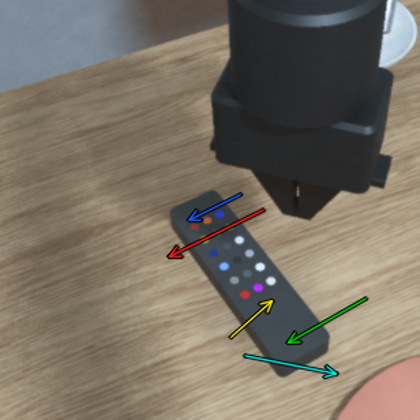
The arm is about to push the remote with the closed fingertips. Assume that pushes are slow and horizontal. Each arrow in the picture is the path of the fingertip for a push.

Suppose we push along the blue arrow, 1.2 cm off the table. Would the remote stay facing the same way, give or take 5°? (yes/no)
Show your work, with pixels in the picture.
The push goes from (240, 194) to (189, 220).
In the picture, it goes mostly left.
The center of mass is at (245, 276).
The push's line passes above the center of mass.
Pushing left, above the center of mass, turns it counterclockwise.
Answer: no
